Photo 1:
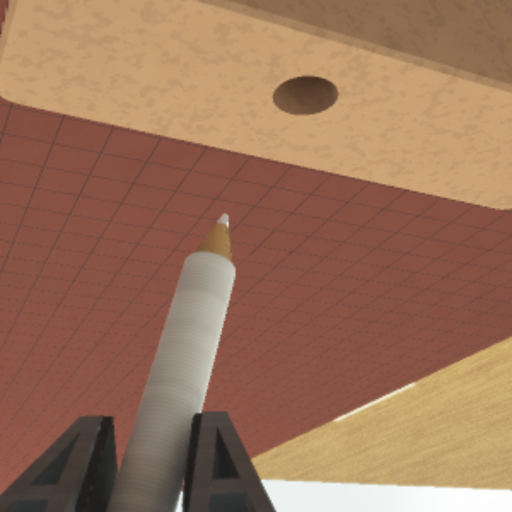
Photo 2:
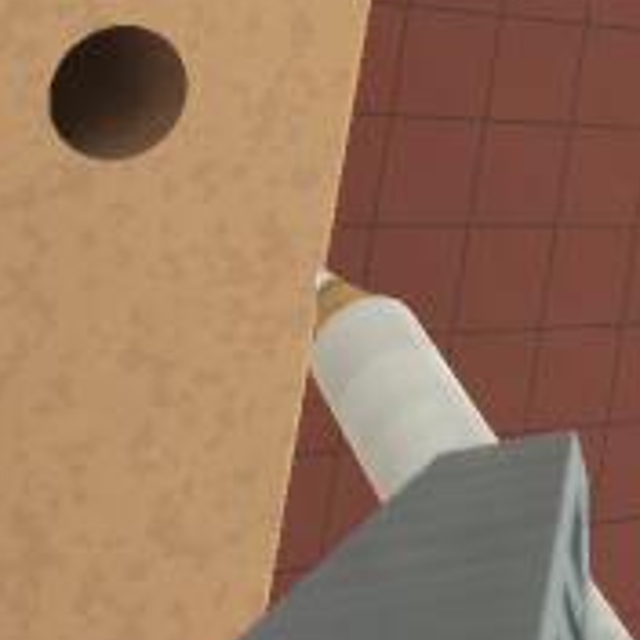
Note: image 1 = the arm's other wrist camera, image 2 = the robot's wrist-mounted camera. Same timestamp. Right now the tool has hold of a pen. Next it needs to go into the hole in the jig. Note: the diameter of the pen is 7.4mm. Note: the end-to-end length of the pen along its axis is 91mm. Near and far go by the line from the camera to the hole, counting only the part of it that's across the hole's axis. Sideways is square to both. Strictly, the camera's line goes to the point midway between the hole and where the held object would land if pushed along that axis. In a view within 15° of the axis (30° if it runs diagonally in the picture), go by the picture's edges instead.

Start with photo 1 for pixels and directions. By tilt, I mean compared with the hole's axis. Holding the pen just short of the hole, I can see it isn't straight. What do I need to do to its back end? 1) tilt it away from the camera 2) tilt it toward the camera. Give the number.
1
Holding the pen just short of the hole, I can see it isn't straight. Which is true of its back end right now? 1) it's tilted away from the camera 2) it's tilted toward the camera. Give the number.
2
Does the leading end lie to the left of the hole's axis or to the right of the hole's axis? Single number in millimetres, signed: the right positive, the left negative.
-13
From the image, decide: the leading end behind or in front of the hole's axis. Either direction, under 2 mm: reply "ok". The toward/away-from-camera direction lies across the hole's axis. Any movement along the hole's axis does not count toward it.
Behind
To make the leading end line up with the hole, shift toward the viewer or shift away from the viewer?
Toward
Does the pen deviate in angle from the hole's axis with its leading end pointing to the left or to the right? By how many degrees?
12 degrees right
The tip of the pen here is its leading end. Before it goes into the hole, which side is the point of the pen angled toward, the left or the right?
It's angled toward the right.
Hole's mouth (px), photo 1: (305, 96)
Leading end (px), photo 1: (225, 214)
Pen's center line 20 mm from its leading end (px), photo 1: (191, 334)
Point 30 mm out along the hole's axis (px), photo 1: (320, 274)
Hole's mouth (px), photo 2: (120, 92)
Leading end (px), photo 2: (320, 274)
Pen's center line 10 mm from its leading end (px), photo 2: (366, 350)
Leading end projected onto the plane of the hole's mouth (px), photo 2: (220, 222)
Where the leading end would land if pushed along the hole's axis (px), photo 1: (224, 115)
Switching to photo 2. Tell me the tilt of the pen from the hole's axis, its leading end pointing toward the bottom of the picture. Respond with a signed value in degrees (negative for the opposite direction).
-17
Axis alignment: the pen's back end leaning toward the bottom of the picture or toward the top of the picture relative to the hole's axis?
Down
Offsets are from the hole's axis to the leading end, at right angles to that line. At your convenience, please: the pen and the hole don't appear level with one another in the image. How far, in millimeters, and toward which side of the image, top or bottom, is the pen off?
Toward the bottom, 6 mm
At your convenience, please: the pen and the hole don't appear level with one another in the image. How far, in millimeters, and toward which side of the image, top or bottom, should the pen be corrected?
Toward the top, 6 mm
